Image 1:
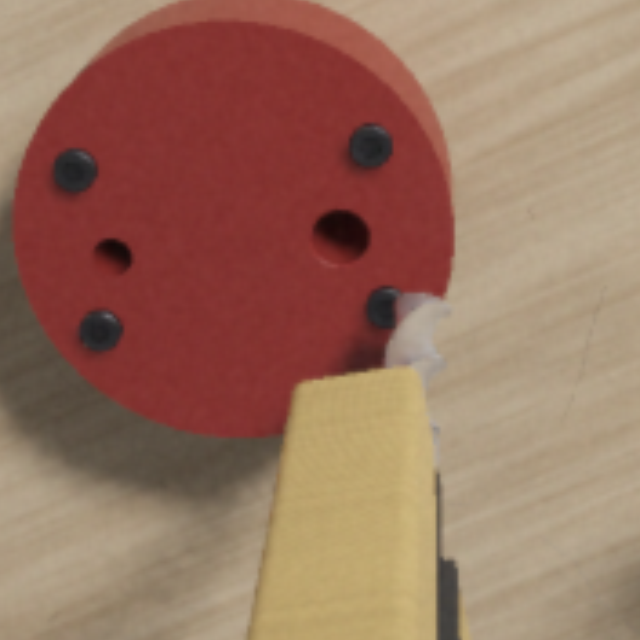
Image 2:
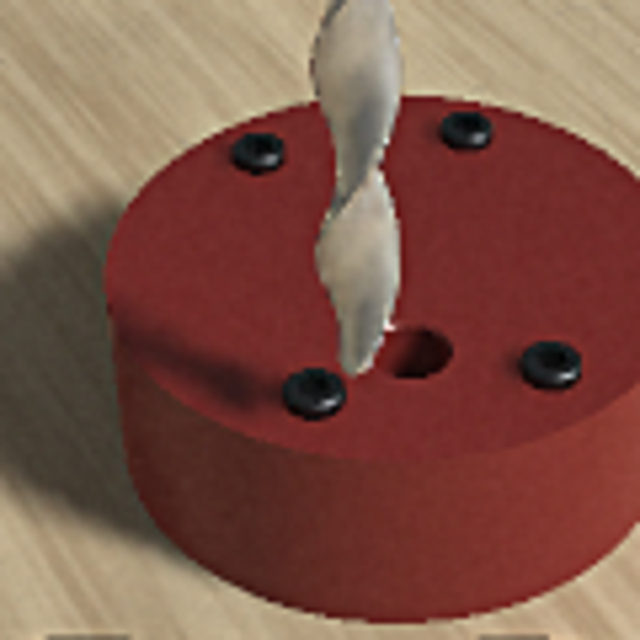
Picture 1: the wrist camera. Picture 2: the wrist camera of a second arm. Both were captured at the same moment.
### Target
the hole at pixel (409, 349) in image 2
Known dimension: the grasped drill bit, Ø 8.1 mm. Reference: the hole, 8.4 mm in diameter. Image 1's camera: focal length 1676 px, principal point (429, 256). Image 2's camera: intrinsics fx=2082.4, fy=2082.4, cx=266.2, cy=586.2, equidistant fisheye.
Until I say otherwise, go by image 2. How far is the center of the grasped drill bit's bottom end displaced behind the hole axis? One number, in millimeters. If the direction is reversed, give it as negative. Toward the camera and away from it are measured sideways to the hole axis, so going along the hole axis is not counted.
-13
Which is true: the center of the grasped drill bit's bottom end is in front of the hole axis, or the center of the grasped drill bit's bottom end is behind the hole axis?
in front
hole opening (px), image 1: (340, 238)
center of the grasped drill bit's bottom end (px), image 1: (424, 305)
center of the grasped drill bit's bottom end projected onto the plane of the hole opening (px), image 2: (359, 433)
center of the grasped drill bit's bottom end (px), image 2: (358, 349)
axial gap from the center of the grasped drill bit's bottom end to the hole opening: 11 mm
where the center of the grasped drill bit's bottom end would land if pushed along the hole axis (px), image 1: (424, 279)
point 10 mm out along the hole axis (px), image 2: (410, 275)
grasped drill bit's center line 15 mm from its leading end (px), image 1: (418, 344)
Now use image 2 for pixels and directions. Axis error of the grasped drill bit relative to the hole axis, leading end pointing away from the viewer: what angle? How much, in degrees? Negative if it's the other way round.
-3
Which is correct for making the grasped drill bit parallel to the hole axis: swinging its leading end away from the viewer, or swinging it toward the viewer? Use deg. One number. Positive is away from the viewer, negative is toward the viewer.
3
